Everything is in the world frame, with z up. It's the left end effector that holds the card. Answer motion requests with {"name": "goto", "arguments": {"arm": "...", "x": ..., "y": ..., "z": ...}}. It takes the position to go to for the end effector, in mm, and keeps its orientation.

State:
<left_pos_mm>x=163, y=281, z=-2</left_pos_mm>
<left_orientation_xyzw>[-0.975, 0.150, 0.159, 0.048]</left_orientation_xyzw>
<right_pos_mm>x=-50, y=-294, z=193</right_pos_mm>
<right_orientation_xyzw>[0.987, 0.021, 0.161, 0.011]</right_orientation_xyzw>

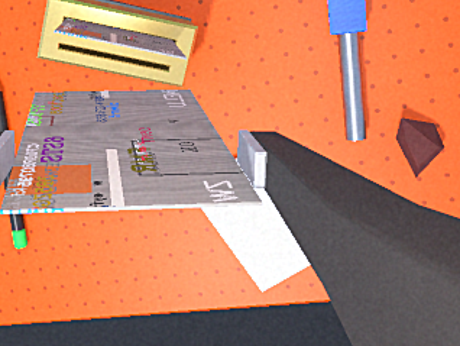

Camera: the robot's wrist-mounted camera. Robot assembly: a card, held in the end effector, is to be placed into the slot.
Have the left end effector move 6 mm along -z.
{"name": "goto", "arguments": {"arm": "left", "x": 163, "y": 281, "z": -8}}

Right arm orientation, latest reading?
[0.987, 0.021, 0.161, 0.011]
